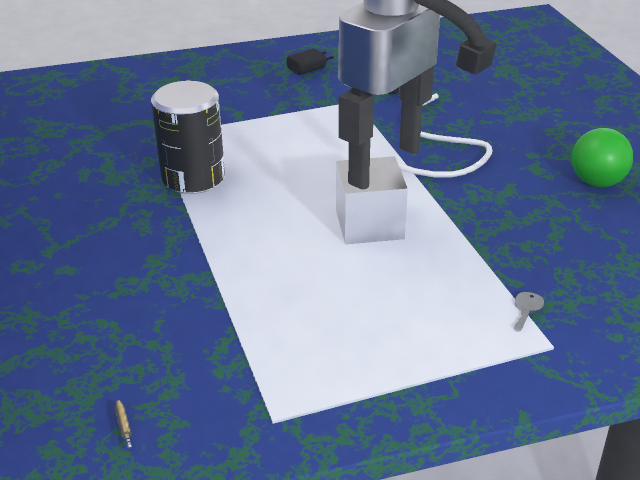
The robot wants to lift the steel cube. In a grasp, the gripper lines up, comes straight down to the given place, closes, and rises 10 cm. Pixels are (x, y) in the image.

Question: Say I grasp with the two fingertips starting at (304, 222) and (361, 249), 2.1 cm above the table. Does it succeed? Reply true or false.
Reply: false
